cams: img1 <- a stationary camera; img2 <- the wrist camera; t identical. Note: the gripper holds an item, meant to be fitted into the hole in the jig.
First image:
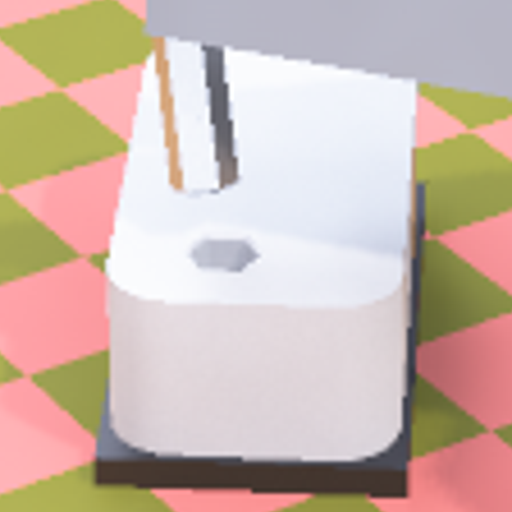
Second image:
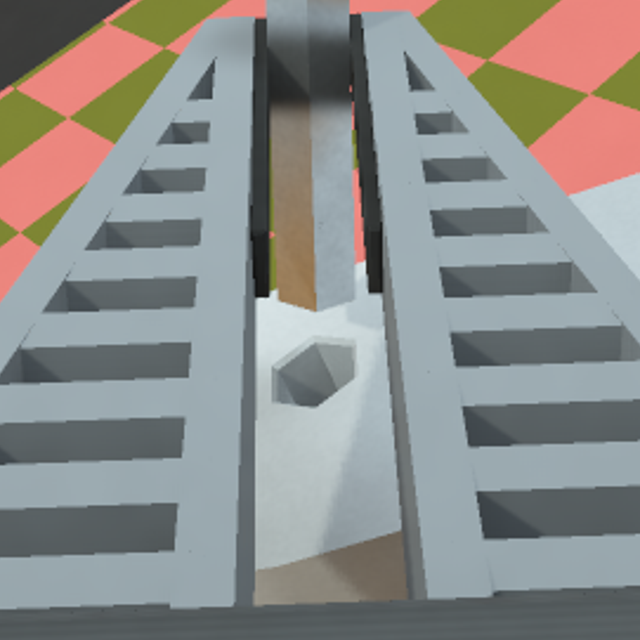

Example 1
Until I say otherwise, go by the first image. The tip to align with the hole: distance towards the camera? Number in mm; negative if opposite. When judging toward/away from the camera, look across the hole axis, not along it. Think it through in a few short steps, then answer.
The first image: tip at [205, 189], hole at [223, 252]
The second image: tip at [316, 292], hole at [313, 370]
Let g be the gap along the axis, d the offset away from the first image's camera, and s the offset to the right in the first image
s ≈ -2.2 mm
In the first image it looks 7.9 mm out along the axis: 0.86 g + 0.51 d = 7.9
In the second image it looks 3.7 mm across the axis (right is positive): 0.98 d - 0.21 s = 3.7
Solving: g = 7.2 mm, d = 3.3 mm
=> 3.3
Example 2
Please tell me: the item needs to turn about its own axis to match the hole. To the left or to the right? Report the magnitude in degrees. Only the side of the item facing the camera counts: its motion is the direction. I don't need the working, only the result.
0°
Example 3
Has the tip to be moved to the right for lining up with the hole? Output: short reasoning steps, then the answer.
Tip at [205, 189], hole at [223, 252]
Gap along the axis ≈ 7.2 mm
Pushed straight in, it lands at [206, 238]
Its miss has a component of 16.8 px to the left
Scale that way ≈ 7.74 px/mm
Offset = 16.8 / 7.74 = 2.2 mm
=> yes
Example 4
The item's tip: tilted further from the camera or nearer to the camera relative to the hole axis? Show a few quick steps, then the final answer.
If it were straight, the item would be seen about 60° from end-on
It's seen about 80° from end-on
Its upper end leans 80 - 60 = 20° further from the camera, so its tip points nearer to the camera
=> nearer
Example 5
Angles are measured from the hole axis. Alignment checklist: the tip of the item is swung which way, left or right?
right
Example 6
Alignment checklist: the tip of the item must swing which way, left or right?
left
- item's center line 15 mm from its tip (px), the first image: [191, 74]
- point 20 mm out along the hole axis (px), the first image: [222, 114]
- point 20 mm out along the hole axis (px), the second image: [238, 220]
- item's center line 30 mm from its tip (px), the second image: [308, 13]
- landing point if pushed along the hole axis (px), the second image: [342, 345]
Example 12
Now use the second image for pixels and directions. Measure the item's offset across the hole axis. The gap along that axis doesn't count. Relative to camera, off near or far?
Far
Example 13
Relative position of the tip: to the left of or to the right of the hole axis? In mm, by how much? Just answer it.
right, 3.7 mm
